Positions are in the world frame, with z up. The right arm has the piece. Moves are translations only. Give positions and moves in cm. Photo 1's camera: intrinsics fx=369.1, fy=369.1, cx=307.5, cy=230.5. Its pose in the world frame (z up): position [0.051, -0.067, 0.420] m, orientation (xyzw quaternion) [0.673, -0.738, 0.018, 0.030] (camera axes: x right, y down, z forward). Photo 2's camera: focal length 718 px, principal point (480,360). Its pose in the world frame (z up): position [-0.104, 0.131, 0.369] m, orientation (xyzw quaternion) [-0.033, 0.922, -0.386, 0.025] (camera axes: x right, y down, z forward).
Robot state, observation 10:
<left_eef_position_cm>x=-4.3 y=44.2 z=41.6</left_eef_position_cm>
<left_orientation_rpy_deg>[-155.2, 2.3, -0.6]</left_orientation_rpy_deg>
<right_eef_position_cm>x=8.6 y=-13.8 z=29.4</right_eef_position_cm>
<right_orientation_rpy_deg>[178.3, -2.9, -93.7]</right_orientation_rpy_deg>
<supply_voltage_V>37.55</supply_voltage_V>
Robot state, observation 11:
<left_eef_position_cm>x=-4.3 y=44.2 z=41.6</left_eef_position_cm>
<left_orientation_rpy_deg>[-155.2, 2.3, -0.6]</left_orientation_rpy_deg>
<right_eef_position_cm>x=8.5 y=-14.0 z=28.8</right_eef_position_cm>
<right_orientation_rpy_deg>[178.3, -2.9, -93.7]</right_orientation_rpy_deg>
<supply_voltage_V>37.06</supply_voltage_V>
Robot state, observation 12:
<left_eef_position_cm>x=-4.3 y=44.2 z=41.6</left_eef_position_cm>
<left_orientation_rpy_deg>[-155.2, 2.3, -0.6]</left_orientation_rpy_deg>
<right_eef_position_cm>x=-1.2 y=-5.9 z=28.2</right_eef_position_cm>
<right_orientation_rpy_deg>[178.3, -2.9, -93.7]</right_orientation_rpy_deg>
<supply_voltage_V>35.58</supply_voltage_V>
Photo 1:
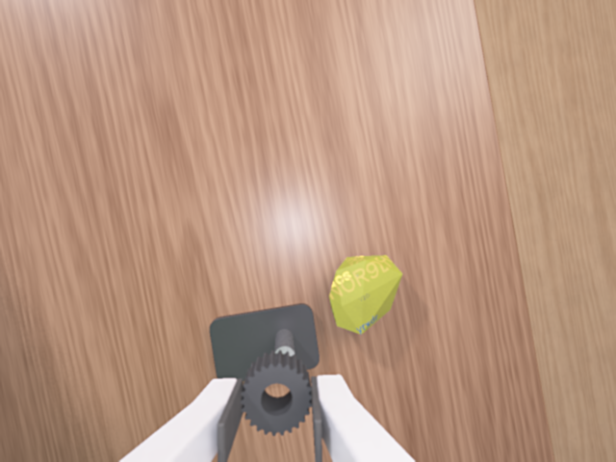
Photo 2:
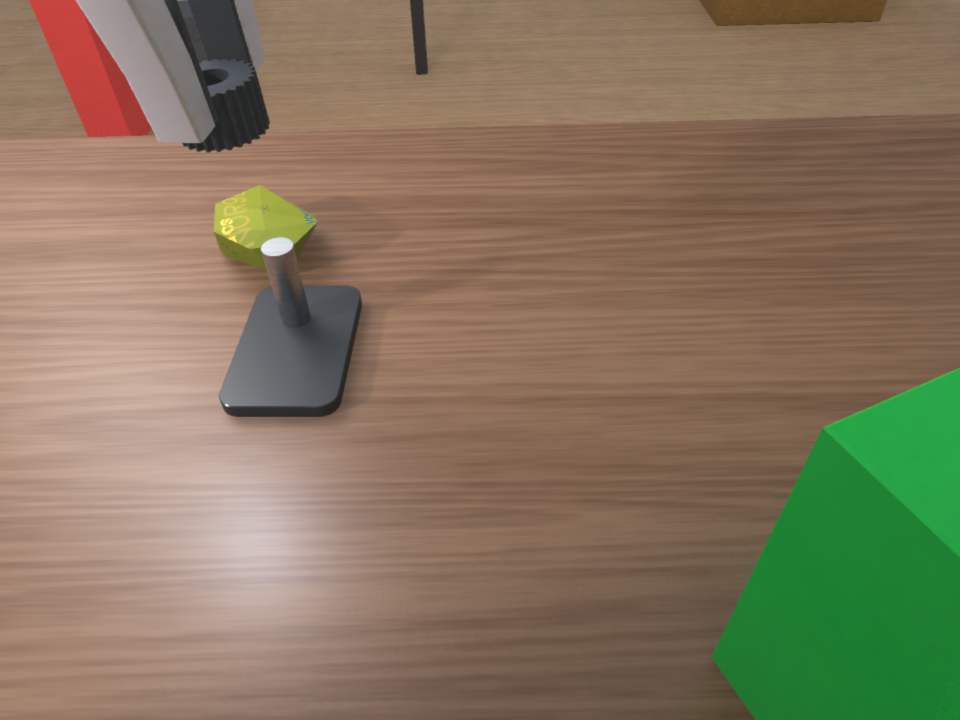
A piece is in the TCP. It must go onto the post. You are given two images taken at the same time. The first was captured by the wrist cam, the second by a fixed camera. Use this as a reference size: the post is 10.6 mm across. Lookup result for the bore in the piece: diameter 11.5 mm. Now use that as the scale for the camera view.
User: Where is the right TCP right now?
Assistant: x=-1.2 y=-5.9 z=28.2

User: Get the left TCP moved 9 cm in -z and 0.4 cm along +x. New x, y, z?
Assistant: x=-3.9 y=44.2 z=32.6

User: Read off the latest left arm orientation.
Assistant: [-155.2, 2.3, -0.6]

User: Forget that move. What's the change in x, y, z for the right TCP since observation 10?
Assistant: x=-9.8 y=7.9 z=-1.2
